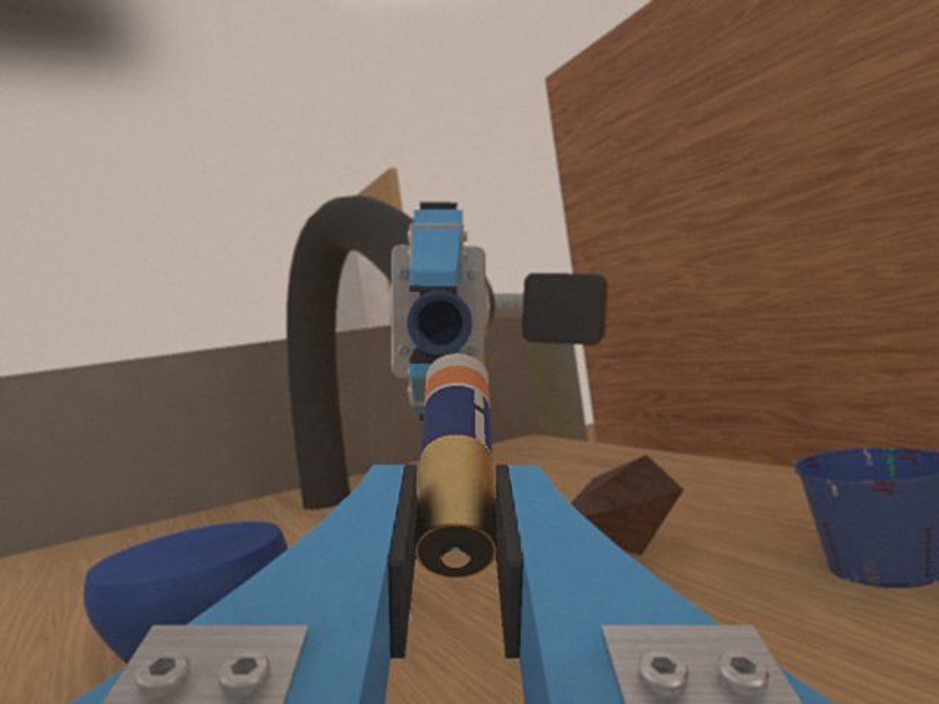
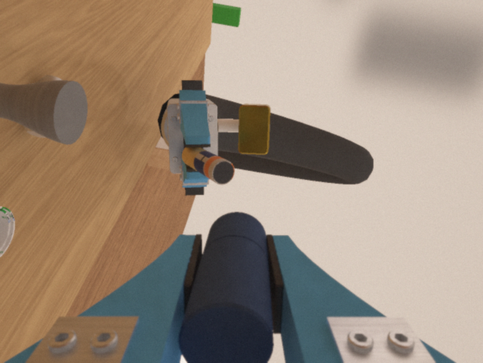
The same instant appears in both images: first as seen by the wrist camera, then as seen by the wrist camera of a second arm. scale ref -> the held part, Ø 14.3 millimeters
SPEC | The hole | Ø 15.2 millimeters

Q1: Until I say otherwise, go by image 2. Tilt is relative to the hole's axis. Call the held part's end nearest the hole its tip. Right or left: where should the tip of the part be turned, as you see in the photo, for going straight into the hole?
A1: left
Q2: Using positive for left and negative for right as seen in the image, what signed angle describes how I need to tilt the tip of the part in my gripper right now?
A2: 30°
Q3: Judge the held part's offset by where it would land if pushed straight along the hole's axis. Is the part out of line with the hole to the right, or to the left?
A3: left
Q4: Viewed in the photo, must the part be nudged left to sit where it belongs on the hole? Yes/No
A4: No
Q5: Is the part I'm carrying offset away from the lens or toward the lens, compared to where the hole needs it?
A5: It's offset toward the lens.
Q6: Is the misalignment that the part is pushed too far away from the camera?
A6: No
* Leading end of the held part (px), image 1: (457, 378)
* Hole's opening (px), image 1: (439, 323)
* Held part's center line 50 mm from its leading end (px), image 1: (455, 553)
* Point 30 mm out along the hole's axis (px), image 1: (437, 325)
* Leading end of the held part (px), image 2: (223, 172)
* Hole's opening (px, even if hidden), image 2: (237, 238)
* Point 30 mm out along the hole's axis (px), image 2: (240, 209)
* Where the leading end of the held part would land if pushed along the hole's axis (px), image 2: (207, 223)
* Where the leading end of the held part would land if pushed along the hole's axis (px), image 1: (457, 356)
